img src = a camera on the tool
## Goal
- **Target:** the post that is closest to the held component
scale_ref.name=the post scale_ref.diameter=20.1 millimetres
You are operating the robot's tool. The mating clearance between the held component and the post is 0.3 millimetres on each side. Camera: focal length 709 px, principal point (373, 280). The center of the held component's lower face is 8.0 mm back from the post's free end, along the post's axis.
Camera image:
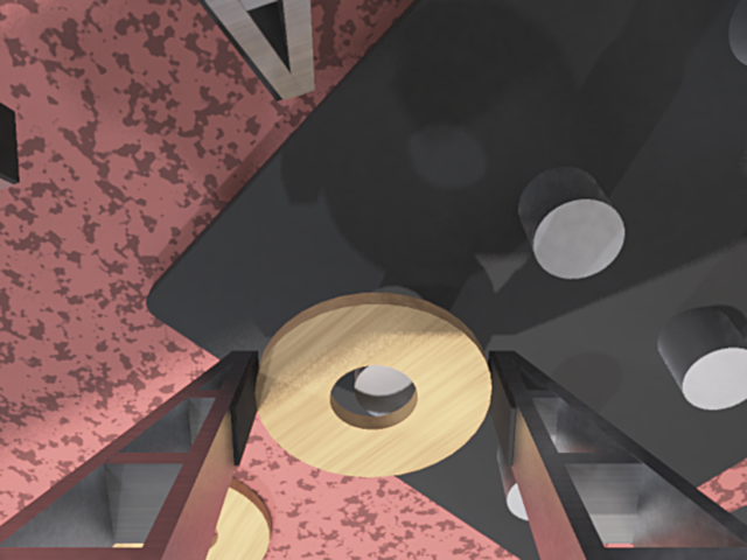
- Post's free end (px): (394, 389)
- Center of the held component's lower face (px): (373, 385)
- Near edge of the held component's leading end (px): (368, 292)
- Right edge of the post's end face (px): (433, 388)
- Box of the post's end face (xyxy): [354, 358, 433, 419]
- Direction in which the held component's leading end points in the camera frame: [-0.03, -0.57, 0.82]
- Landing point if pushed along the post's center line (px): (372, 364)
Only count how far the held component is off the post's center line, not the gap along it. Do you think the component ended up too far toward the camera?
Yes
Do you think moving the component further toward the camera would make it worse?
Yes
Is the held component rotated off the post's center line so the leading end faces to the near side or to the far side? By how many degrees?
3° to the near side
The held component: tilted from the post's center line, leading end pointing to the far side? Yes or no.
No
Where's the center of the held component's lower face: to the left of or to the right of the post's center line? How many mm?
5.1 mm left
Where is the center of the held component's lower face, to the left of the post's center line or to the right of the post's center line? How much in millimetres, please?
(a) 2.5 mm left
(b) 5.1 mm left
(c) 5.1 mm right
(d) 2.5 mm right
b
